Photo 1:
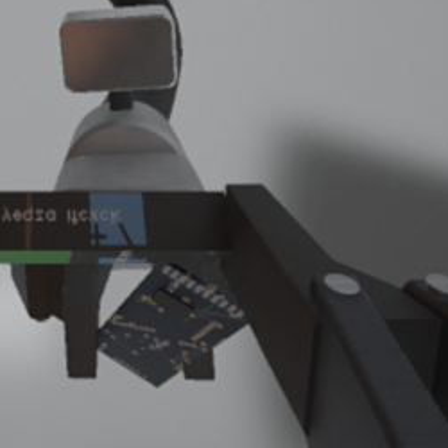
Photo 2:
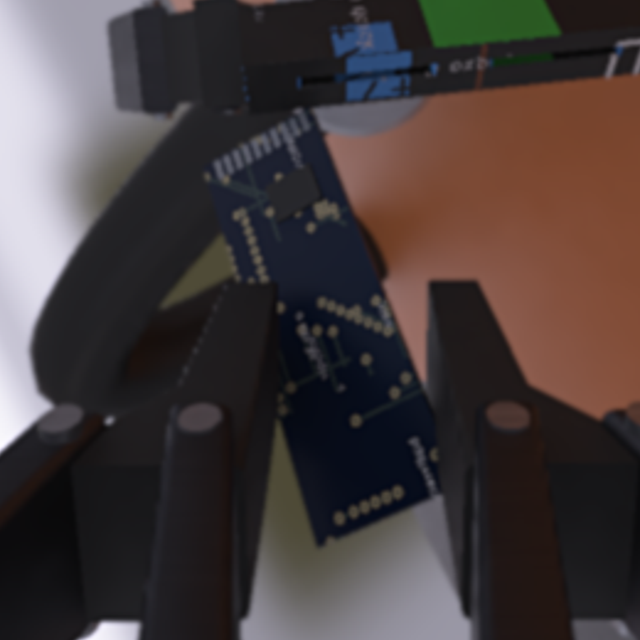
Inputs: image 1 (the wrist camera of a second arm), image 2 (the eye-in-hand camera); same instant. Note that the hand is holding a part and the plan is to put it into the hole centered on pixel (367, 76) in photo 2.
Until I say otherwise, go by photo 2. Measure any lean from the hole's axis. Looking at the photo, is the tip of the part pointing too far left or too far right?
It's pointing too far left.
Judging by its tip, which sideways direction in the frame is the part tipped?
Left
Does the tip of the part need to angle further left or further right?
Further right
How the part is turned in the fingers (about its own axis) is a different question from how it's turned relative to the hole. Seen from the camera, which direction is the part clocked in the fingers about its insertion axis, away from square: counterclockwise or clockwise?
counterclockwise
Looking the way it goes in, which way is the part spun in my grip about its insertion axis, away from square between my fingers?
Counterclockwise
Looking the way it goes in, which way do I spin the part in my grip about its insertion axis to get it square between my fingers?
Clockwise
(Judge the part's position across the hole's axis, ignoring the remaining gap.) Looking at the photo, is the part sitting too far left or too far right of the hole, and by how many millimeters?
Too far left, 20.7 mm
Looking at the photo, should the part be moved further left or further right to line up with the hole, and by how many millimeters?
Further right, 20.7 mm
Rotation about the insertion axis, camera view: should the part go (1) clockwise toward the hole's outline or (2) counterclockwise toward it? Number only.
1
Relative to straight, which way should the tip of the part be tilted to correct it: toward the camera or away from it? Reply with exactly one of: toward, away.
away
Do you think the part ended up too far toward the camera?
No
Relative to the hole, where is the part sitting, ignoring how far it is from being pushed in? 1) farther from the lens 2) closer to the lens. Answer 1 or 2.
1
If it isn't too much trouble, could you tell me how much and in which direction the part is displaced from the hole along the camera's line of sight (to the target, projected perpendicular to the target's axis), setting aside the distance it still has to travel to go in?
9.5 mm away from the camera
